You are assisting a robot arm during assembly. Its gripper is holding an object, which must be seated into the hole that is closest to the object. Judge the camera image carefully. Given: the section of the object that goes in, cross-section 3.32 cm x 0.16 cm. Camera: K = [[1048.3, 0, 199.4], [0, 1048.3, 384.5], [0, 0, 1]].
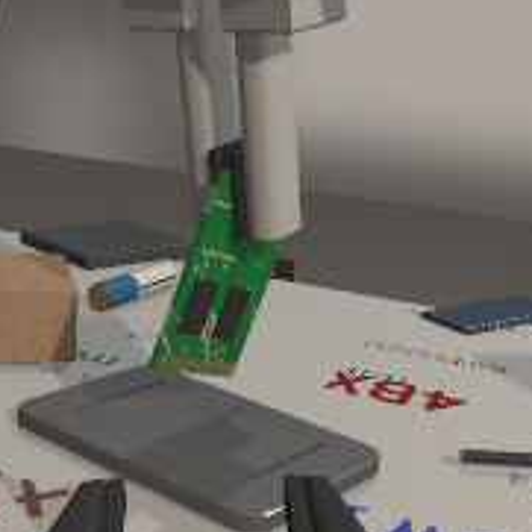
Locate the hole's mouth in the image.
x=197, y=426
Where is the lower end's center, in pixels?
x=191, y=372
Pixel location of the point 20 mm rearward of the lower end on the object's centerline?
x=219, y=298
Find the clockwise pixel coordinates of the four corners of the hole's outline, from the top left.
x=148, y=442, x=236, y=409, x=243, y=411, x=155, y=445
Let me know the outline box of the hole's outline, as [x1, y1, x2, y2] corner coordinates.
[148, 409, 243, 445]
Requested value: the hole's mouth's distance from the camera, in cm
27.2 cm
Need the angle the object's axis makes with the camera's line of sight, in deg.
79
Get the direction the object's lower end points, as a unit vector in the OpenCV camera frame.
[-0.35, 0.92, 0.19]
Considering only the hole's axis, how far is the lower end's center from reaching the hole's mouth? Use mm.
15.1 mm
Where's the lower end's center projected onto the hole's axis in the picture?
x=202, y=371
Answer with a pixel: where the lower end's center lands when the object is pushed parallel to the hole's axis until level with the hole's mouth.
x=187, y=427
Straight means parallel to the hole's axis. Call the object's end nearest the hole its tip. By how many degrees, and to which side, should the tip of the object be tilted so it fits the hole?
16° to the right
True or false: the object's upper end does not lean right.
false
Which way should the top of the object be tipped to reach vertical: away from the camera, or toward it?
toward
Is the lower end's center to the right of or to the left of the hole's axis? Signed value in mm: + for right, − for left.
-2.6
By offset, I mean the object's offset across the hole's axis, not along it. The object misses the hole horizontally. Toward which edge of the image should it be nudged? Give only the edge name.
right
